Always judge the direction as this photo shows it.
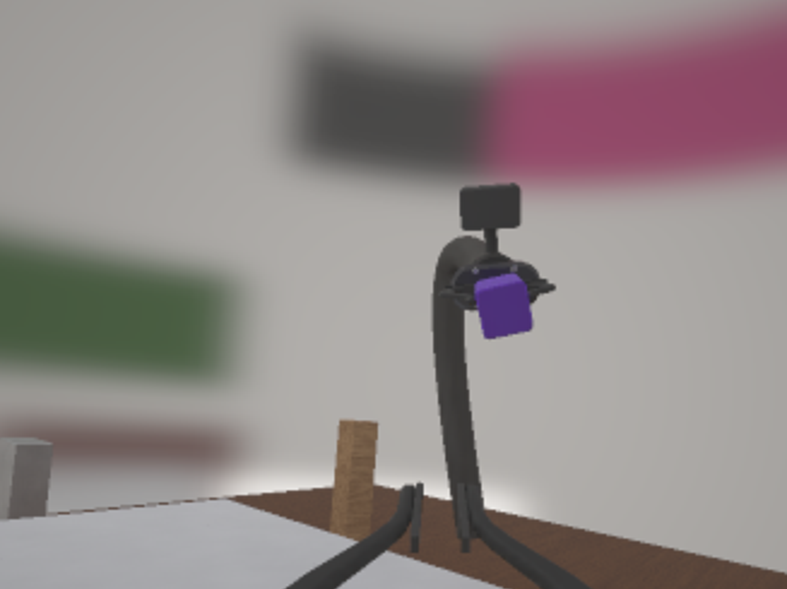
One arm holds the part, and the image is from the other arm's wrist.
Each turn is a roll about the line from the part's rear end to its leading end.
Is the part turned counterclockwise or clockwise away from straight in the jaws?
Counterclockwise
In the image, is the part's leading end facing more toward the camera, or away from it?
Toward
